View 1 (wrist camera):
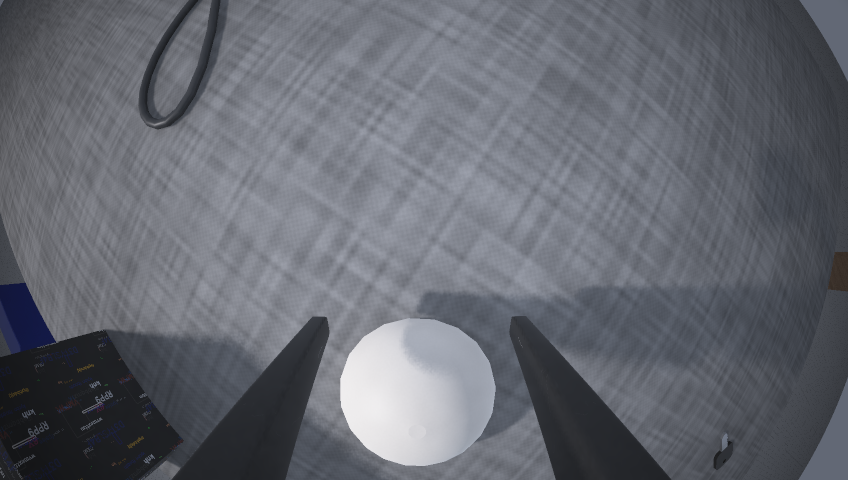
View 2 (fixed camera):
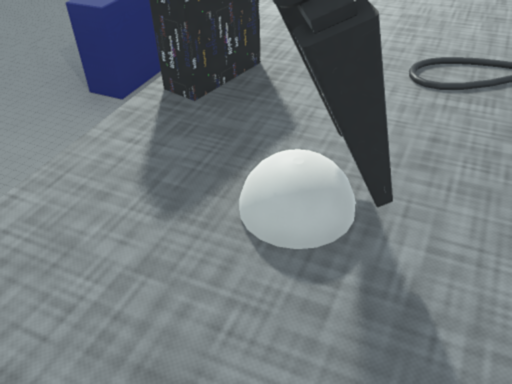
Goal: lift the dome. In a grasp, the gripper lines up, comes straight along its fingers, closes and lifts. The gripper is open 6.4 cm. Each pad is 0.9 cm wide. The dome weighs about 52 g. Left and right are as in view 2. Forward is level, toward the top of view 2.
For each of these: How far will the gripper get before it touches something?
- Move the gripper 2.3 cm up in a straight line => All the way
